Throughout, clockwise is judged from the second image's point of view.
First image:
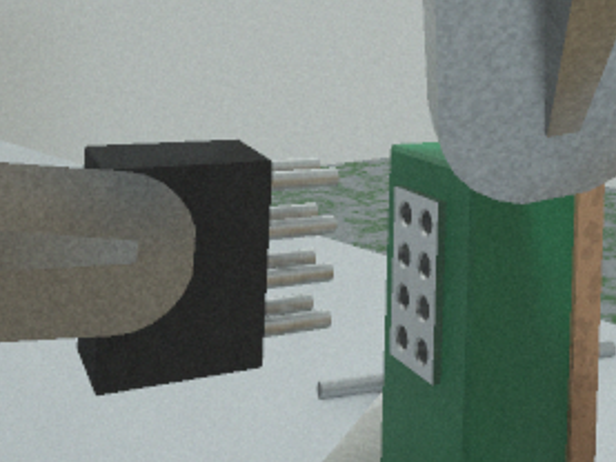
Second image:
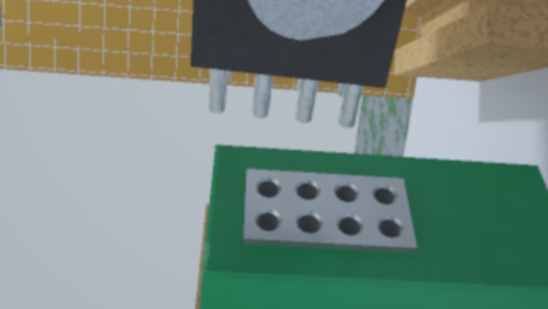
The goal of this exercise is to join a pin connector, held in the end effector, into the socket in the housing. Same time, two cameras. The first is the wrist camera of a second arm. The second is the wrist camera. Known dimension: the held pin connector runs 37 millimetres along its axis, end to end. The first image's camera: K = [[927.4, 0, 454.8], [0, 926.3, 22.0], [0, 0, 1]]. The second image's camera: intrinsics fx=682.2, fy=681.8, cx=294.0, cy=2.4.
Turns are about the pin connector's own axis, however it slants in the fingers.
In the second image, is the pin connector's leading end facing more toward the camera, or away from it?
away

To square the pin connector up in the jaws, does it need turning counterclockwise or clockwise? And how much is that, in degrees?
counterclockwise, 17°

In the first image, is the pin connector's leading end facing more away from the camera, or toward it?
away
